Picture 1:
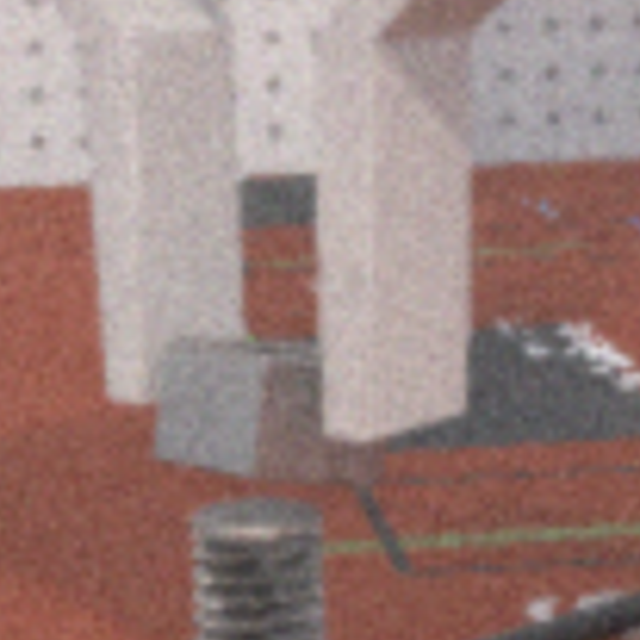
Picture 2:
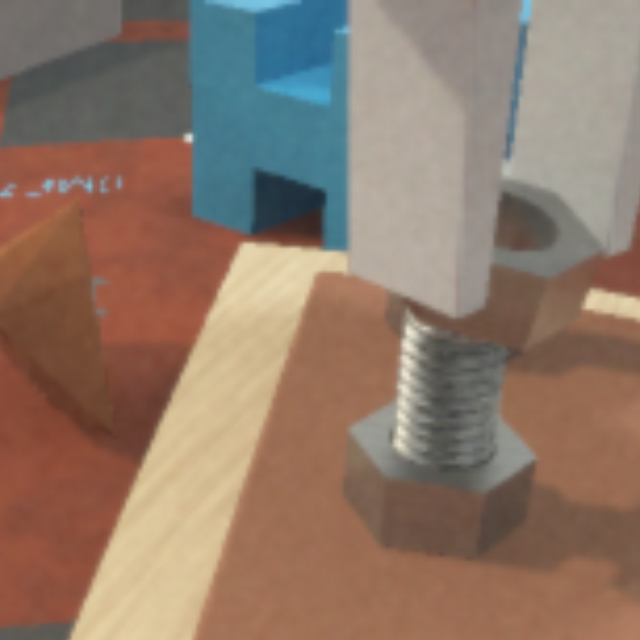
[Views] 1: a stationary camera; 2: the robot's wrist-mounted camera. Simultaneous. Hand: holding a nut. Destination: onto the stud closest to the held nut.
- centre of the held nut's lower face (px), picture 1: [270, 468]
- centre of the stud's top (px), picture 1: [256, 513]
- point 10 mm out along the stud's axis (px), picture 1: [251, 376]
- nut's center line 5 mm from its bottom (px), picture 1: [277, 399]
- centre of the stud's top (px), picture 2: [459, 313]
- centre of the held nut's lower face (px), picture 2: [477, 292]
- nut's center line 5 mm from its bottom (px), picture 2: [490, 249]
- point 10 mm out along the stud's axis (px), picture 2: [470, 218]
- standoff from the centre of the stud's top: 3.0 mm
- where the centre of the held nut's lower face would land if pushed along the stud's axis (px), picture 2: [473, 320]
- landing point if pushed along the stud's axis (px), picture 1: [271, 508]

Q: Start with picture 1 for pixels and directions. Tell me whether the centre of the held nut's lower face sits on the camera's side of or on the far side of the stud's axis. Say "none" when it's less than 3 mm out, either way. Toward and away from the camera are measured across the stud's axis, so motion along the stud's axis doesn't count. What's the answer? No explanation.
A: none

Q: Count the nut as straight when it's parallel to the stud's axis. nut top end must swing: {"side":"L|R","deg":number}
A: {"side":"L","deg":8.2}

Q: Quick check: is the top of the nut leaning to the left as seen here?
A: No.

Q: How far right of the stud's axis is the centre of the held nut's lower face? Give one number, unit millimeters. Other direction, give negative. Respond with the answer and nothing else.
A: 1.2

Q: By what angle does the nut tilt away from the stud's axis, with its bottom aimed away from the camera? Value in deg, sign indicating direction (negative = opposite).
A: -6.6

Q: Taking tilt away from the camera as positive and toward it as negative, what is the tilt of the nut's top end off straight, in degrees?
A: +6.6°

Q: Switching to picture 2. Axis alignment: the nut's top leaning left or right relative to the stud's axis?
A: right
